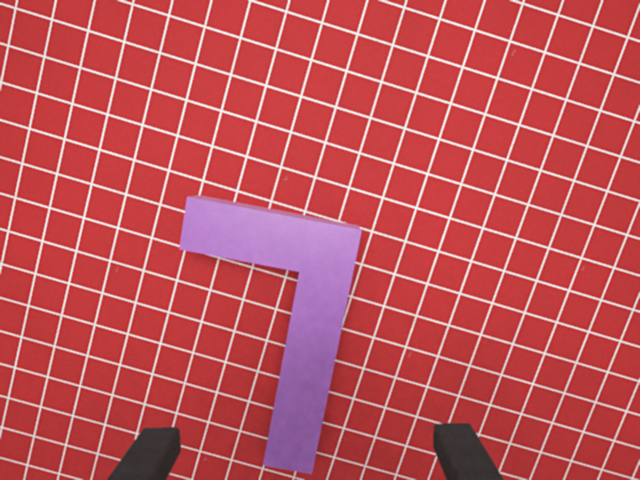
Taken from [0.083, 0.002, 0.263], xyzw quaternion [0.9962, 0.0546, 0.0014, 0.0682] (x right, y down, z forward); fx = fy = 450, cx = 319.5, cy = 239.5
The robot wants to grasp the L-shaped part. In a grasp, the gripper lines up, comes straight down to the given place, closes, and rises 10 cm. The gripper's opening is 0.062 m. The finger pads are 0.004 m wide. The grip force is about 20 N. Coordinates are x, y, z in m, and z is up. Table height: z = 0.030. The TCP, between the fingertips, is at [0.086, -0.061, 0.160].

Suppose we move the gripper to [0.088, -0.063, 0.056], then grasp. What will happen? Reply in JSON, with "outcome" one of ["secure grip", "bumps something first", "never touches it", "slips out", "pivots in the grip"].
{"outcome": "never touches it"}

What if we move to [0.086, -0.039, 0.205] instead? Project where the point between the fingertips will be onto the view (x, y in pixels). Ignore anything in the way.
[312, 476]

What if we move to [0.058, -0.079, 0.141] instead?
[207, 447]

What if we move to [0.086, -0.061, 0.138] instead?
[309, 394]

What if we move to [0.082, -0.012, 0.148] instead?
[314, 235]

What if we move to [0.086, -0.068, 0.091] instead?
[310, 354]

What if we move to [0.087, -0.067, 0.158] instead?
[307, 456]

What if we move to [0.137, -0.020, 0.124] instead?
[486, 268]

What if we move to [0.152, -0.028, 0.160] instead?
[598, 338]
